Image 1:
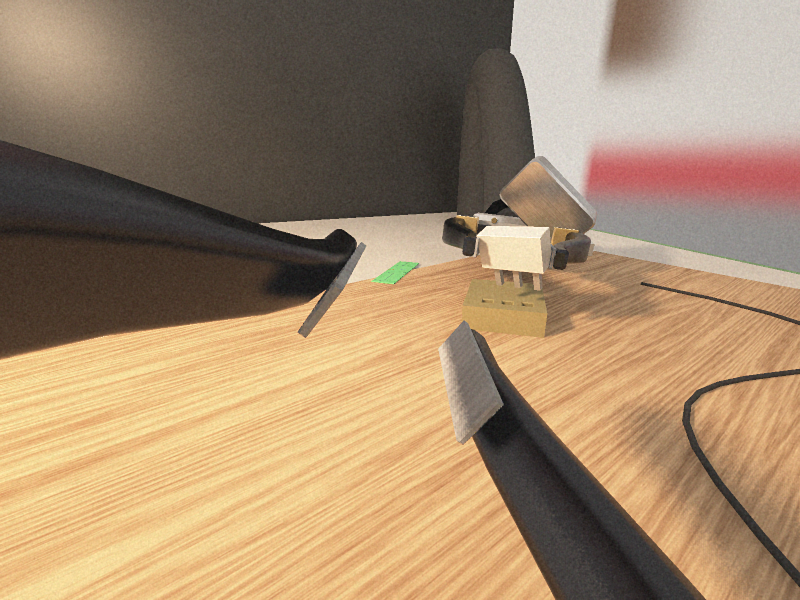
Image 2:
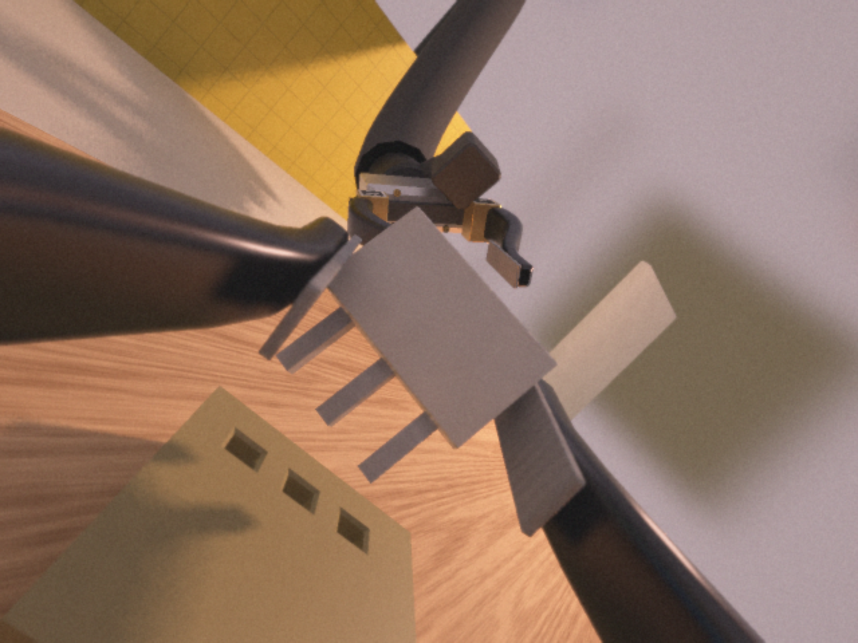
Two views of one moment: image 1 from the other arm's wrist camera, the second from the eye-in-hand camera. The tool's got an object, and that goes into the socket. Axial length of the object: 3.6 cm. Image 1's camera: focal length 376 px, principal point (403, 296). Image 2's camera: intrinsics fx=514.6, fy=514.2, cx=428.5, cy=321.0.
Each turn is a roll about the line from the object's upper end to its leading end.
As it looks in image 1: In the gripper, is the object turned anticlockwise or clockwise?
clockwise
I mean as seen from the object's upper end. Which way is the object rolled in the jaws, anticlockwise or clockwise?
clockwise
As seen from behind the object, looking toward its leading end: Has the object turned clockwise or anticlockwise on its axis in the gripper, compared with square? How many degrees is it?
clockwise, 21 degrees
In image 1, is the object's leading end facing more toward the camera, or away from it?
away
